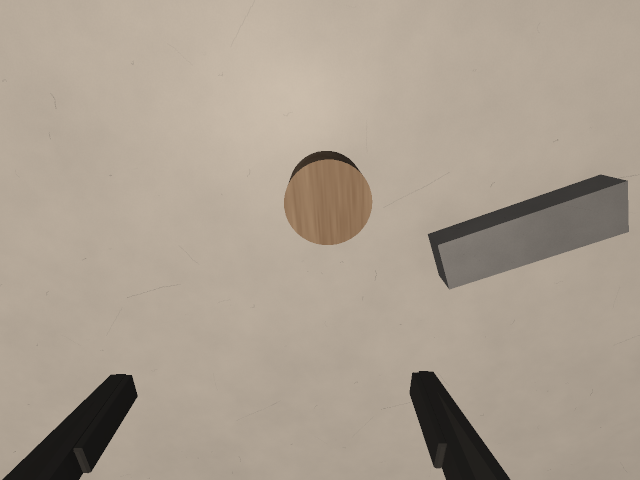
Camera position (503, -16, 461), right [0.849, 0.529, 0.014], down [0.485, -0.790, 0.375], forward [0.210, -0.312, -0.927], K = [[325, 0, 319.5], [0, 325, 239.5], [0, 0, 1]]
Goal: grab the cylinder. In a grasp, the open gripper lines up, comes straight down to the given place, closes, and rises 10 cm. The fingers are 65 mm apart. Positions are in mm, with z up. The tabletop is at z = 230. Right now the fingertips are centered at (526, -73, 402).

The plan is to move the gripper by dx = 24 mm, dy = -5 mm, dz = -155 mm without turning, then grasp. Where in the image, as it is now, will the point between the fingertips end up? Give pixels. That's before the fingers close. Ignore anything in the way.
(326, 227)

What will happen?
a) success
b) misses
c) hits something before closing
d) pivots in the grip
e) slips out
e
